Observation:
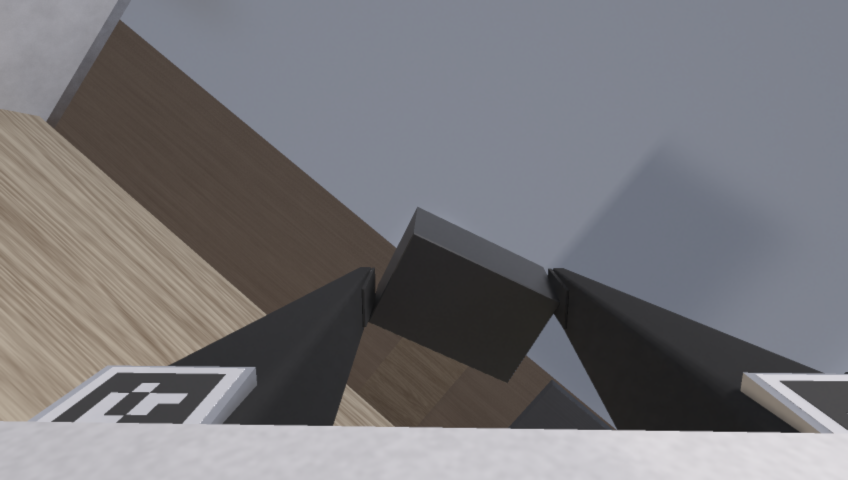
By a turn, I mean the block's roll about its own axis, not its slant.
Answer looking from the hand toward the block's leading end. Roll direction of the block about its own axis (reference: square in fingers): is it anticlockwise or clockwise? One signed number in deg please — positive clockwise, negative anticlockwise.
27
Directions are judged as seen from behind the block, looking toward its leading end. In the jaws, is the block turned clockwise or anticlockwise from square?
Clockwise
